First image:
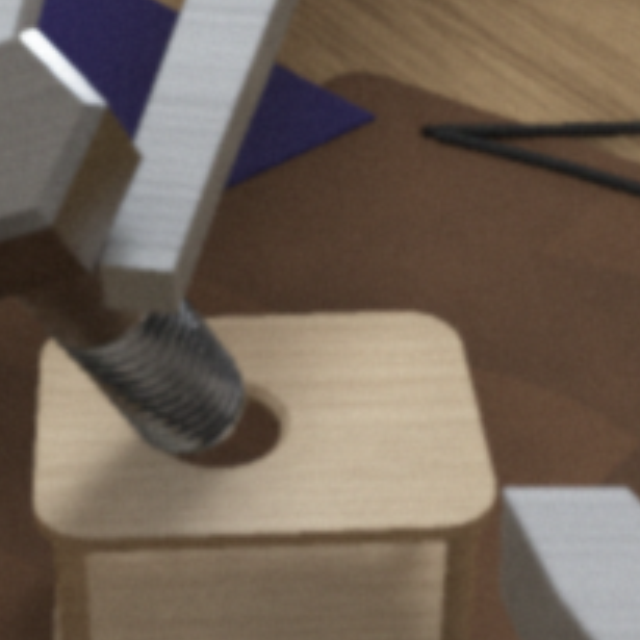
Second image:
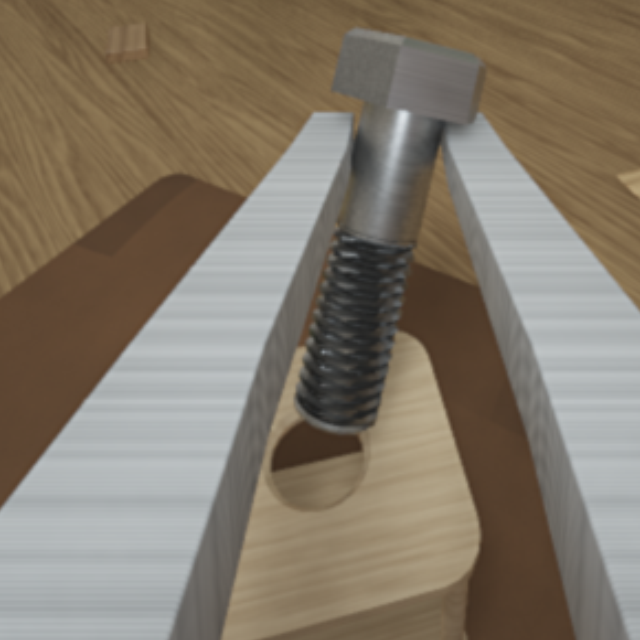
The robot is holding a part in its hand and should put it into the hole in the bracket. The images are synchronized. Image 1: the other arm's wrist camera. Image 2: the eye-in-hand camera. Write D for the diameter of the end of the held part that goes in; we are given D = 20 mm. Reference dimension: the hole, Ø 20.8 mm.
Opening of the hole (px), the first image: (219, 422)
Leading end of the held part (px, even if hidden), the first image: (190, 402)
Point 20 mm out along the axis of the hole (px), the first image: (217, 325)
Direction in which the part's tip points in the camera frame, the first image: [0.34, 0.49, 0.80]
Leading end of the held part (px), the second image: (334, 410)
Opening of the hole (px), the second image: (317, 452)
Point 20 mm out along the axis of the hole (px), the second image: (312, 392)
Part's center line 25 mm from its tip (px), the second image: (360, 298)
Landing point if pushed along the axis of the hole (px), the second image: (335, 431)
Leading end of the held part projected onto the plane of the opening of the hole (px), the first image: (191, 437)
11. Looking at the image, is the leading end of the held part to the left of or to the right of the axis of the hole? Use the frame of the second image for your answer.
Right
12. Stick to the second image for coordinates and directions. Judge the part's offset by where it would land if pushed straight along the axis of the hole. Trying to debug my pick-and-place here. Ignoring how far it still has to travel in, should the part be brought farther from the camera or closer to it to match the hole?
Closer
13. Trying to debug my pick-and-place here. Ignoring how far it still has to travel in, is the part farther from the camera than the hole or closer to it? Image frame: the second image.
Farther
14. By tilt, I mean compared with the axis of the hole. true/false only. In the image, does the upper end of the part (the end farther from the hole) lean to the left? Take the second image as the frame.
false
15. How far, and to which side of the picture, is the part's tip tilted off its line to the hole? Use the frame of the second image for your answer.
18° to the left
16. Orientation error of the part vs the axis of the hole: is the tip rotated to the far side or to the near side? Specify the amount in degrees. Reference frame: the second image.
26° to the near side
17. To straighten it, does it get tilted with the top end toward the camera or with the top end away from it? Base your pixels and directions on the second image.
Top toward
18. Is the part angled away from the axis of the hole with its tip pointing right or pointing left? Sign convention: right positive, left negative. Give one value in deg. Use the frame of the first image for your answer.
+19
